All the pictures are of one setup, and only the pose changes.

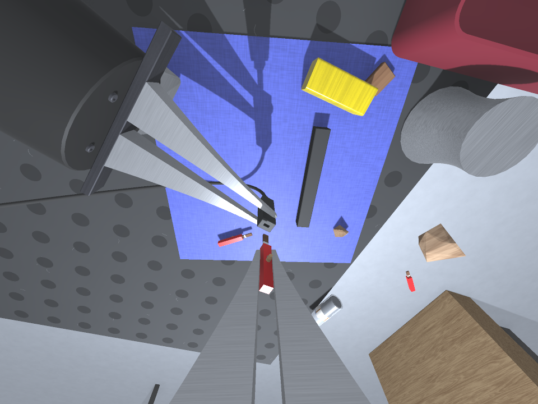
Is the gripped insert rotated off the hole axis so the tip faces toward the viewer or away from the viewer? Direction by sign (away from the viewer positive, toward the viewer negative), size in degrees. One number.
0
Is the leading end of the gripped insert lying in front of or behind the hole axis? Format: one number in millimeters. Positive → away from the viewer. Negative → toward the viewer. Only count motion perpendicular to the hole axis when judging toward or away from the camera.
3

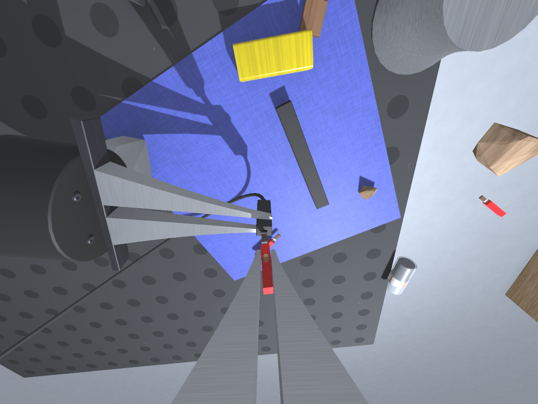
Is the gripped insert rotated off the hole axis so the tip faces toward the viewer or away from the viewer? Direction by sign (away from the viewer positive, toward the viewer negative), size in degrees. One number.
-1
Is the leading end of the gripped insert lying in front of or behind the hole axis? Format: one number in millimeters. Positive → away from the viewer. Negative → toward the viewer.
1

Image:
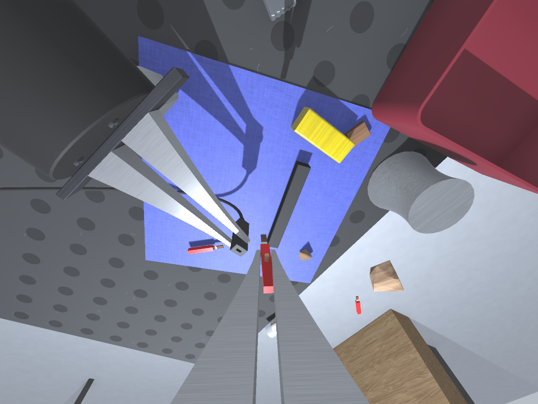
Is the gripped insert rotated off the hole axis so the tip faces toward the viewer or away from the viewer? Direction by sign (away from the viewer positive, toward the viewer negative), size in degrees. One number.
0
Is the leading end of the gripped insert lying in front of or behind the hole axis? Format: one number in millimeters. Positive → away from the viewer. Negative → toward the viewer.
-25

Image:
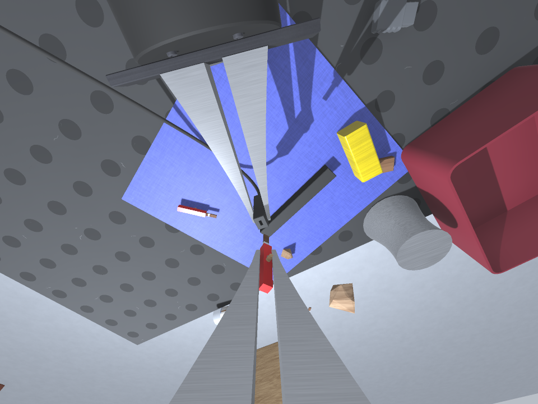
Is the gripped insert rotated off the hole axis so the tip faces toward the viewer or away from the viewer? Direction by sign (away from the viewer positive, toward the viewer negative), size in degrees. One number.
2
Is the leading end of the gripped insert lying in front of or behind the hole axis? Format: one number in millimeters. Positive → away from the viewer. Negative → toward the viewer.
1

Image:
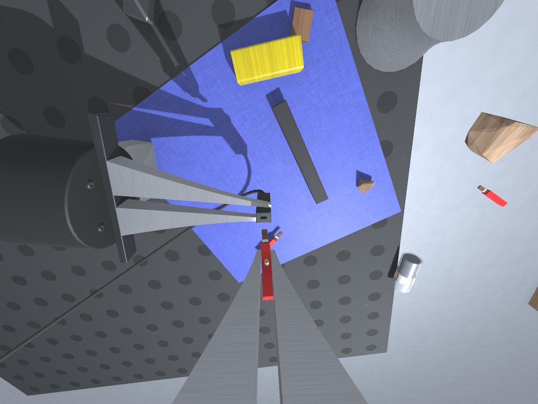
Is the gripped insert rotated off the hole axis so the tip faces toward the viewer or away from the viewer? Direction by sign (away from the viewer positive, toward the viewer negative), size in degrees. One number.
-21
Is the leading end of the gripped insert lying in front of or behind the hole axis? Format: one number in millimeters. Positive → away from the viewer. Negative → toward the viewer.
2

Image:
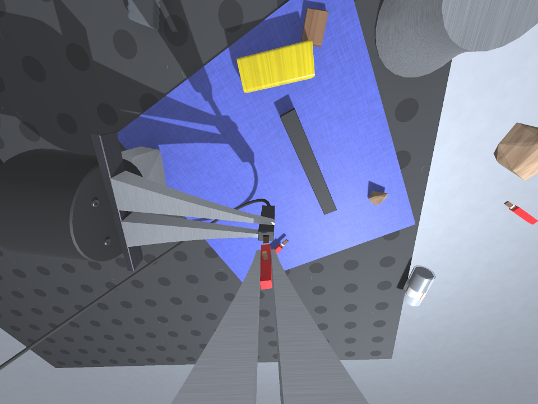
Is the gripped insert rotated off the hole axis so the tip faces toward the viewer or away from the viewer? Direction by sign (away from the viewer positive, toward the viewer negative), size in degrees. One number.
7
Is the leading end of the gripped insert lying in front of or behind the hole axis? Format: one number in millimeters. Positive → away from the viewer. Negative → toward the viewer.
-1

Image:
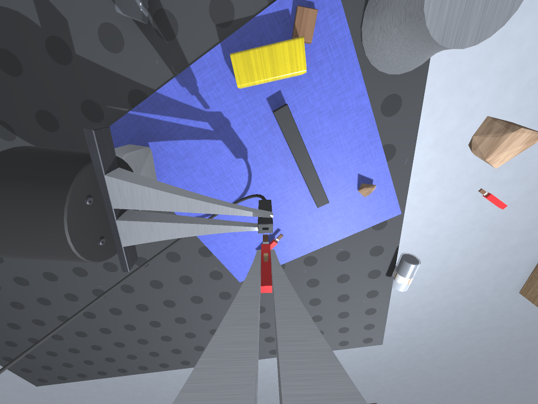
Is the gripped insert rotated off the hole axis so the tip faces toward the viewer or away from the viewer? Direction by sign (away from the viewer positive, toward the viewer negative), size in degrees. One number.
0
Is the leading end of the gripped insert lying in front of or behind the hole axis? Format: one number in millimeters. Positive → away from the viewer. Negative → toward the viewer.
0

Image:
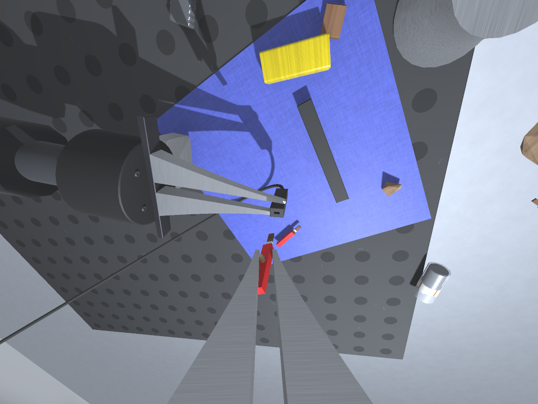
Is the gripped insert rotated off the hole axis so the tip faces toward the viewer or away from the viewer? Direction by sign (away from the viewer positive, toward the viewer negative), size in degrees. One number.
-3
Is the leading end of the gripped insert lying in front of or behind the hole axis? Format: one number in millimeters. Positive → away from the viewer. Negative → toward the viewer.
3
